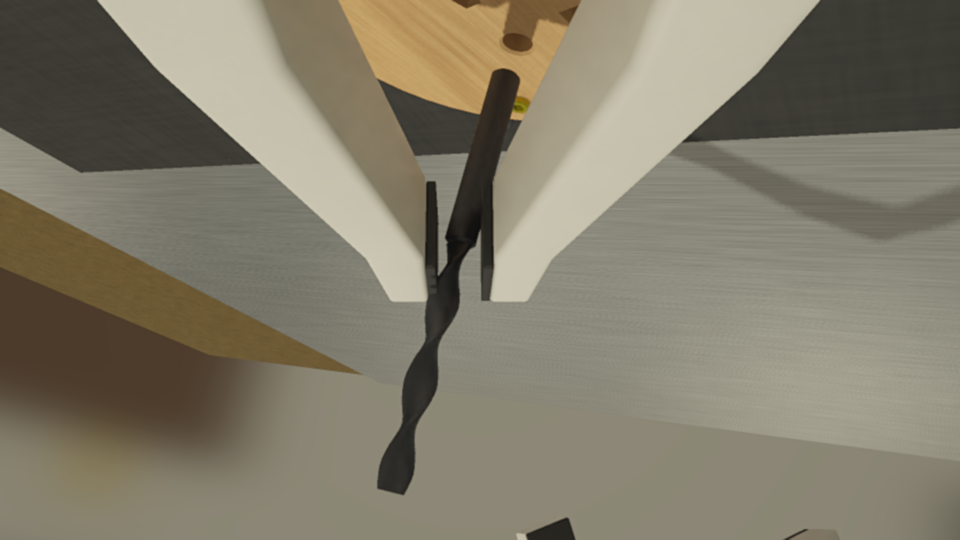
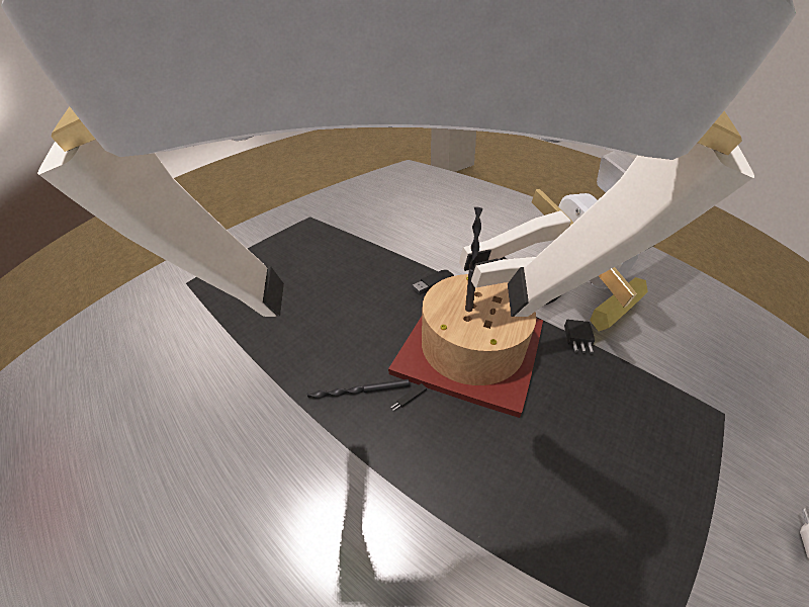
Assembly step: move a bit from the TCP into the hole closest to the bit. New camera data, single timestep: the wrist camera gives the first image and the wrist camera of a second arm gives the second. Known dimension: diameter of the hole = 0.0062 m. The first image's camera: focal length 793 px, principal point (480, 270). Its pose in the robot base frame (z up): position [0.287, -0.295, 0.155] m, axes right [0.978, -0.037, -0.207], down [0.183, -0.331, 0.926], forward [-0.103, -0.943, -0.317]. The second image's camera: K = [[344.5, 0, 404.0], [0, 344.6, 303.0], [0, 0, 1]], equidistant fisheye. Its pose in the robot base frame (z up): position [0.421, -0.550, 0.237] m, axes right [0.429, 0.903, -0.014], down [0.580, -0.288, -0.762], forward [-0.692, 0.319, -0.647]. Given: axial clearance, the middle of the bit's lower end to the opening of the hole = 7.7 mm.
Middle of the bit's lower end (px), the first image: (506, 75)
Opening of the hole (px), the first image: (517, 44)
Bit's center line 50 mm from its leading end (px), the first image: (439, 316)
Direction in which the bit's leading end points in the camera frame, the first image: [0.25, -0.92, 0.31]
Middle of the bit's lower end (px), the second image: (468, 309)
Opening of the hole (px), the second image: (467, 318)
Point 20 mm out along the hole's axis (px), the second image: (470, 297)
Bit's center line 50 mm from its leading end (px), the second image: (474, 250)
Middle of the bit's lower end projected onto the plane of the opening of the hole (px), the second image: (467, 317)
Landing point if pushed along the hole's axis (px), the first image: (514, 42)

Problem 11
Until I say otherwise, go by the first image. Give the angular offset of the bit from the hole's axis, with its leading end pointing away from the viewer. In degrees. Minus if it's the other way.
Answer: 0

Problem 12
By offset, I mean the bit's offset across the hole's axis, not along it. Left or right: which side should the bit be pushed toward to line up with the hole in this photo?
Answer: right

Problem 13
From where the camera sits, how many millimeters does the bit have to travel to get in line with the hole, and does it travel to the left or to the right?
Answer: 1 mm, to the right

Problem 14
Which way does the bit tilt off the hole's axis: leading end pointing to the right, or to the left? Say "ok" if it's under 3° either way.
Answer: ok

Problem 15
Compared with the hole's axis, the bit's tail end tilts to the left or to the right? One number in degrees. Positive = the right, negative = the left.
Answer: -2

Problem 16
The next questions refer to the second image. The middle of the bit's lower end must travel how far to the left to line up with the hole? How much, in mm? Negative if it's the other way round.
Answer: 0
